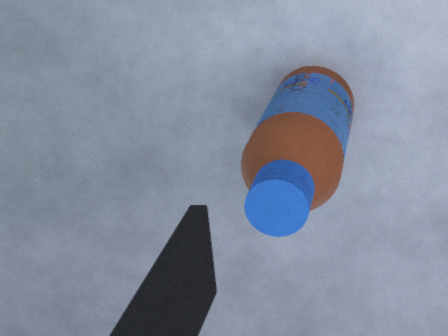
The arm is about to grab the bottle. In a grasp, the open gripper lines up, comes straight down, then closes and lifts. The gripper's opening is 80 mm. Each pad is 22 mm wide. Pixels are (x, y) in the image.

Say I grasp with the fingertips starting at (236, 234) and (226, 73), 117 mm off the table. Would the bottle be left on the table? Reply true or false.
true
